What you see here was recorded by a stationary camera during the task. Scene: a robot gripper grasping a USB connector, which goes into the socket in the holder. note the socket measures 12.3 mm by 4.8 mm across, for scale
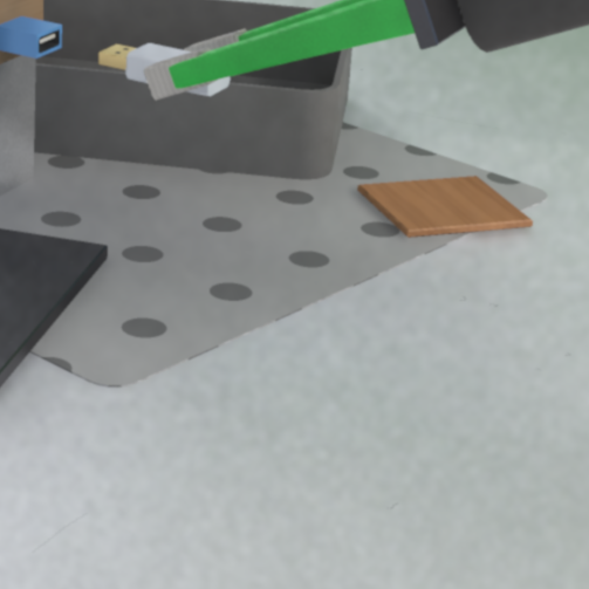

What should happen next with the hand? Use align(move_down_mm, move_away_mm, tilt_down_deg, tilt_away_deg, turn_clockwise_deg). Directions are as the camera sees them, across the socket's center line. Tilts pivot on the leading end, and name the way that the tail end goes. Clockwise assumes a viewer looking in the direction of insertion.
align(0.0, 0.1, 0, 0, 0)

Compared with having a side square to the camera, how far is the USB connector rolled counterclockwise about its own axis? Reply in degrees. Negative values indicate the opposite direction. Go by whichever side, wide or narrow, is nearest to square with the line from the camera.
20

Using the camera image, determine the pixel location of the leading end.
(107, 54)

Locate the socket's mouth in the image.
(49, 41)

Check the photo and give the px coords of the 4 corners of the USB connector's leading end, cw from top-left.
(98, 51), (116, 43), (116, 56), (98, 64)

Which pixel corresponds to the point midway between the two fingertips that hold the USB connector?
(174, 71)

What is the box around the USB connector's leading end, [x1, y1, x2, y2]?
[98, 43, 116, 64]

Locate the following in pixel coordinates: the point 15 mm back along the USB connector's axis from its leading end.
(145, 62)

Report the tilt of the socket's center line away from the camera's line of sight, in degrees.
59 degrees

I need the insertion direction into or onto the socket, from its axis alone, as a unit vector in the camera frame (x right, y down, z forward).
[-0.90, -0.21, 0.37]

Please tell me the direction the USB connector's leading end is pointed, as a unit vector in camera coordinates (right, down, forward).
[-0.90, -0.21, 0.38]

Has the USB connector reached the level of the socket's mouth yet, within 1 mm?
No

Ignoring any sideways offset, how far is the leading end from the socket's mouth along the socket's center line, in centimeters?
2.36 cm

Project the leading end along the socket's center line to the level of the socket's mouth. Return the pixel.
(49, 41)

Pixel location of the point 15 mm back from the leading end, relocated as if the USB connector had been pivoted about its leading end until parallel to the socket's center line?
(145, 62)
